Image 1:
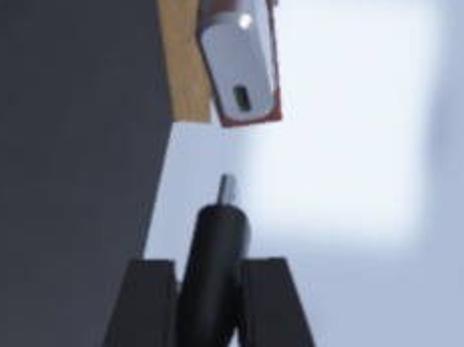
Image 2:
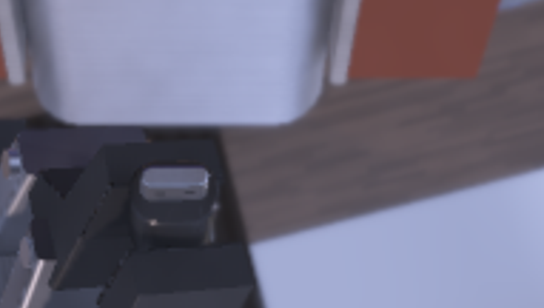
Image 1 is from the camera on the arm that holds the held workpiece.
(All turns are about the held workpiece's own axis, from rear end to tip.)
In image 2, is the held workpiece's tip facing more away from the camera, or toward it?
Toward
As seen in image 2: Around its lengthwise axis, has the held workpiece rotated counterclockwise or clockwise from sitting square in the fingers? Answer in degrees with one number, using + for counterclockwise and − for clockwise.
-12
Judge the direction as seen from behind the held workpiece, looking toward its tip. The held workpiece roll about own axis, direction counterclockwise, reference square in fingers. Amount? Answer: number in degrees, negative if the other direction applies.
12
